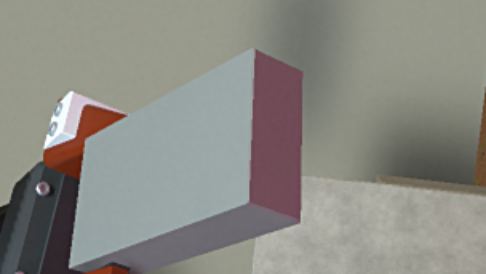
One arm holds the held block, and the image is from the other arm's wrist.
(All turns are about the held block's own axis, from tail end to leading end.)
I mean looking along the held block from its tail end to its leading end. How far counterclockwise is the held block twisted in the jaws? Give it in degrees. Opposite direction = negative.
-6
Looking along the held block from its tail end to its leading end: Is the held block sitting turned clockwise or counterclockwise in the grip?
clockwise
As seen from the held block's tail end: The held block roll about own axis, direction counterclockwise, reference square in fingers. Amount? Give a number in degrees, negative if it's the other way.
-6
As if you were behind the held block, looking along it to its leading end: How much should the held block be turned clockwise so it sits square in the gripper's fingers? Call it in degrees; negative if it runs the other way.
-6
